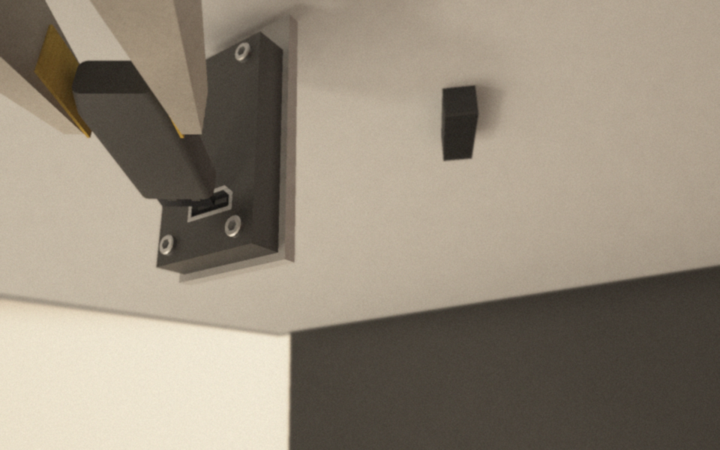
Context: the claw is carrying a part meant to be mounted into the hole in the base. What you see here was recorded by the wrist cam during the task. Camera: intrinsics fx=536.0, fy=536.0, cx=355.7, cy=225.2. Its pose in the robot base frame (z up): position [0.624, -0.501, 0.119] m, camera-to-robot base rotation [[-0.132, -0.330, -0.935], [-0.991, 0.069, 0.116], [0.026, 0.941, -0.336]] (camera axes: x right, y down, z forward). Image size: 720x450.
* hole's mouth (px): (209, 203)
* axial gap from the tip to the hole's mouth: 5 mm

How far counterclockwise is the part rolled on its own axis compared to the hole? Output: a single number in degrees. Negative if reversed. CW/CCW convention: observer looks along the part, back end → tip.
0

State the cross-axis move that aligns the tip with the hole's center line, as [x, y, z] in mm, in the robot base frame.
[1.0, -2.0, -0.1]

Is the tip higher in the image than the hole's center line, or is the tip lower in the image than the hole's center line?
lower
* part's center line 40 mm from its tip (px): (133, 108)
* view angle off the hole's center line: 52 deg
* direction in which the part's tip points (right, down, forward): [0.00, 0.42, 0.91]
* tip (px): (189, 199)

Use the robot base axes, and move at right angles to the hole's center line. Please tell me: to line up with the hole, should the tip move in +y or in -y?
-y

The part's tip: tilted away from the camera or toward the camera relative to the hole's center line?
away

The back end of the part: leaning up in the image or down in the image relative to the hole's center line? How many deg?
up, 19 deg

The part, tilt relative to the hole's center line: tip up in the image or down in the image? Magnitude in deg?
down, 19 deg

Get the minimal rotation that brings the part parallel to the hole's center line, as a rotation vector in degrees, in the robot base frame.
[2, -5, 33]
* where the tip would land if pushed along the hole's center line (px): (204, 205)
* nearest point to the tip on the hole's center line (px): (195, 197)
